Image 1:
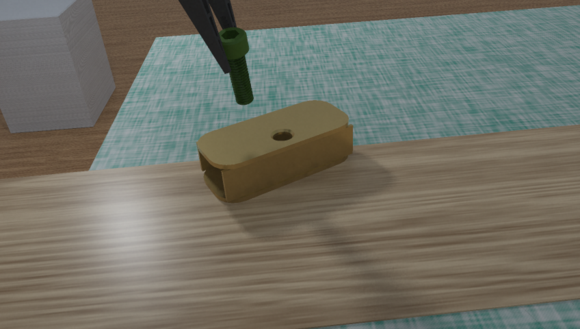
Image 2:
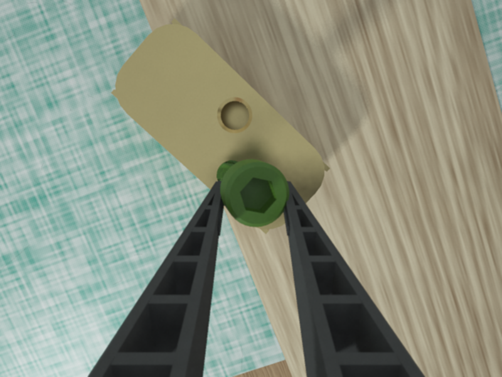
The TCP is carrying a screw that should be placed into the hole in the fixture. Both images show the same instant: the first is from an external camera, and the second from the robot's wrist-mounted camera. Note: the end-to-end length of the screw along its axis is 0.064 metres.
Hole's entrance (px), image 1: (282, 134)
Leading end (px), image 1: (244, 99)
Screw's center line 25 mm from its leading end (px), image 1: (239, 75)
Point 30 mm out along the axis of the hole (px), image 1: (280, 103)
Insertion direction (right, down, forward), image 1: [0.06, 0.83, 0.55]
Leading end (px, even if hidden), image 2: (230, 174)
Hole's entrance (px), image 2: (234, 115)
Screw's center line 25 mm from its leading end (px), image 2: (239, 181)
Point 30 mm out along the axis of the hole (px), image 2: (232, 113)
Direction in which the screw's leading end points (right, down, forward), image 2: [-0.21, -0.16, 0.96]
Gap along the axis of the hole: 30.6 mm
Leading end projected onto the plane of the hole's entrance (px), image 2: (233, 168)
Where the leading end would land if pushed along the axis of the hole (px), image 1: (248, 130)
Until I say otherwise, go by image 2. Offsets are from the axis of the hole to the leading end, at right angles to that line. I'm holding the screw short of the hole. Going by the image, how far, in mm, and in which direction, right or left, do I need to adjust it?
1.0 mm, right
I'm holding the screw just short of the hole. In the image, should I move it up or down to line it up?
up
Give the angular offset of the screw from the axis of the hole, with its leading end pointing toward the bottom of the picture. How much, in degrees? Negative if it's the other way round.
0
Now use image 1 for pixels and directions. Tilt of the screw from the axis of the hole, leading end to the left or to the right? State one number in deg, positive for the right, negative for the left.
4
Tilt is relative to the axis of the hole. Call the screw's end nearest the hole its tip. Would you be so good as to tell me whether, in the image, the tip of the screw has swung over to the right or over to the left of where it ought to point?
It has swung 4° over to the right.
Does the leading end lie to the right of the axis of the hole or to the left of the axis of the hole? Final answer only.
Left
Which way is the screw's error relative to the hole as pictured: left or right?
Left
